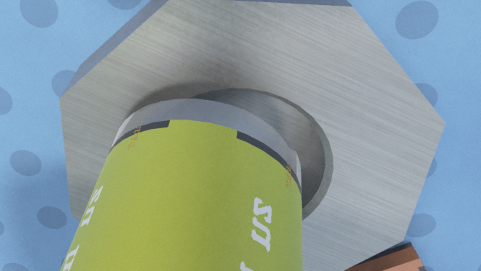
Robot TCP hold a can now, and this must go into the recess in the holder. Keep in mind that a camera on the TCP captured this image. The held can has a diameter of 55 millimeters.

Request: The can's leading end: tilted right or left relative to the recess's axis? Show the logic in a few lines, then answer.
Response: Leading end at [205, 160]
30 mm back along its center line: [186, 258]
If it were straight, that would be at [204, 241]
The difference has a component of 19.5 px left
At about 4.15 px/mm, that's 19.5 / 4.15 = 4.7 mm
Its back end leans asin(4.7 / 30) = 9° that way, so its leading end points right
=> Right
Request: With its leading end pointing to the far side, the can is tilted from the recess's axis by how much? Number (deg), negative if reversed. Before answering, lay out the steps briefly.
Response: If it were straight, the can would be seen about 38° from end-on
It's seen about 53° from end-on
Its back end leans 53 - 38 = 15° to the far side, so its leading end points to the near side
=> -15
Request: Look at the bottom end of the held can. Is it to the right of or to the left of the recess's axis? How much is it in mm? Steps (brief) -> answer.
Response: Leading end at [205, 160], recess at [234, 172]
Gap along the axis ≈ 7.4 mm
Pushed straight in, it lands at [205, 145]
Its miss has a component of 28.2 px left
Scale that way ≈ 3.15 px/mm
Offset = 28.2 / 3.15 = 9.0 mm
=> 9.0 mm left
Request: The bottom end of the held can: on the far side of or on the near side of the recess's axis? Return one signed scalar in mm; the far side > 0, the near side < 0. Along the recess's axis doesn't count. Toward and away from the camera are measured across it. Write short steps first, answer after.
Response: Leading end at [205, 160], recess at [234, 172]
Gap along the axis ≈ 7.4 mm
Pushed straight in, it lands at [205, 145]
Its miss has a component of 26.7 px to the near side
Scale that way ≈ 2.54 px/mm
Offset = 26.7 / 2.54 = 10.5 mm
=> -10.5
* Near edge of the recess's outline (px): [233, 94]
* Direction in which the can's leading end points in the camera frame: [0.20, -0.63, 0.75]
